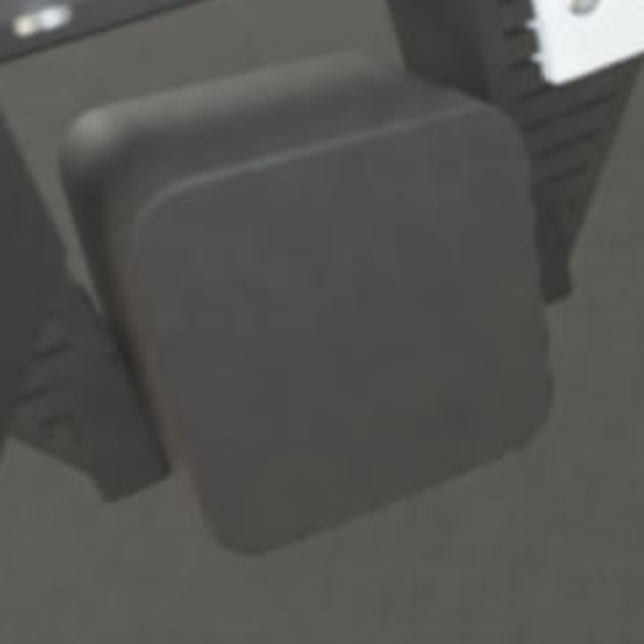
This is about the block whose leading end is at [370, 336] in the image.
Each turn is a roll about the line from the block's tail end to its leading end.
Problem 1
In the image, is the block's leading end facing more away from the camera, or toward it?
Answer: Toward
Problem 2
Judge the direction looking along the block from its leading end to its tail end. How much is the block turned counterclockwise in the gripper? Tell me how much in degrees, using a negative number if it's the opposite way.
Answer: -6.0
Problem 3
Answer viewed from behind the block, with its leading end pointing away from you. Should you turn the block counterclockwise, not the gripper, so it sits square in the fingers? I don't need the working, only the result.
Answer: No
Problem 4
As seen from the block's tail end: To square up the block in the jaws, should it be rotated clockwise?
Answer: Yes
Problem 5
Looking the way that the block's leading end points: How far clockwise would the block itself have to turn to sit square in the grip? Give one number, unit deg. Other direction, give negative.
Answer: 6.0
